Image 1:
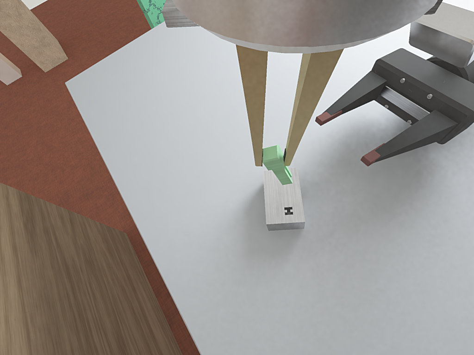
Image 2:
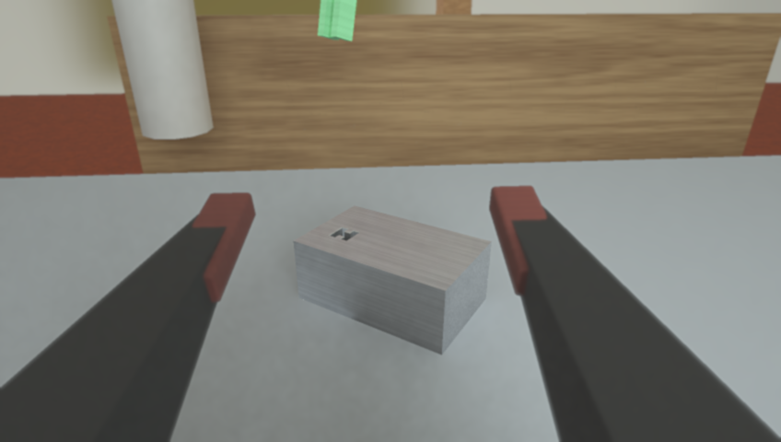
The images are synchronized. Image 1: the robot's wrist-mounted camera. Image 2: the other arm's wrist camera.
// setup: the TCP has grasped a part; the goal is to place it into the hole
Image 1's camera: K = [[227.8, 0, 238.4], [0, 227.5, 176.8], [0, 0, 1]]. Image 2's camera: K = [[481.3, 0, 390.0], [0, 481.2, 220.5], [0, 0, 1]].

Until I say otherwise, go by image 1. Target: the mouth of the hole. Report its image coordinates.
(288, 210)
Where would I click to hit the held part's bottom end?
(287, 179)
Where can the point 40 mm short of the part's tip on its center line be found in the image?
(272, 157)
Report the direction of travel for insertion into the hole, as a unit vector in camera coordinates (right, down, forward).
[0.21, 0.47, 0.86]
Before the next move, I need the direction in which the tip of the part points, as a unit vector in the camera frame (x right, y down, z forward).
[0.44, 0.43, 0.79]
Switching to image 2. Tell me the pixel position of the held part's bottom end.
(334, 38)
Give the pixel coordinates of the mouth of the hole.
(344, 233)
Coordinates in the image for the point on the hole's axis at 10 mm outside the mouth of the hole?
(343, 213)
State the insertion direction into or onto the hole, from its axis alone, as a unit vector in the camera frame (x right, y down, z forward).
[0.00, 0.90, 0.43]
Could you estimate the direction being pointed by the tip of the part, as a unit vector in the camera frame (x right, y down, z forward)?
[-0.14, 0.96, 0.23]
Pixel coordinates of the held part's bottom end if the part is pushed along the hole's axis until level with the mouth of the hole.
(344, 233)
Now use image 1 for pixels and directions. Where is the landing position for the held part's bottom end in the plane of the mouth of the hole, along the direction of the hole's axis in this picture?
(288, 210)
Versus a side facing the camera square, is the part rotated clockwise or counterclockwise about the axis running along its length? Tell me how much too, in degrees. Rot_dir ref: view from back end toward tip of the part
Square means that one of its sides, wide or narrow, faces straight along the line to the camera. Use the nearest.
Can't tell exactly from this view: probably between 53° clockwise and 20° clockwise. A closer look or another angle would help.
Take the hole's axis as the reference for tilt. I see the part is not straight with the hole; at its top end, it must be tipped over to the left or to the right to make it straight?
It must be tipped to the right.
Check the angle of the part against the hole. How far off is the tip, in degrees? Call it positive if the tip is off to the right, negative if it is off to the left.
+14°
